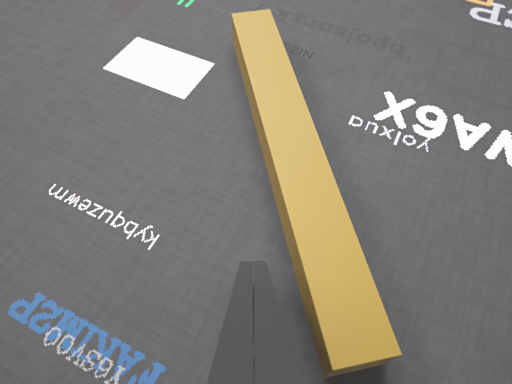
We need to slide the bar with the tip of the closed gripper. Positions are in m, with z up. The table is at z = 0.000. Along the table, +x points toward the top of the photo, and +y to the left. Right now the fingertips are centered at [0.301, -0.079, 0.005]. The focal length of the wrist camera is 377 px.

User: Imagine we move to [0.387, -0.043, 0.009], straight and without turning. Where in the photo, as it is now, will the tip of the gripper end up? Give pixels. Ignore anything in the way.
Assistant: [175, 87]

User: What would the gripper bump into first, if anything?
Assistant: Nothing
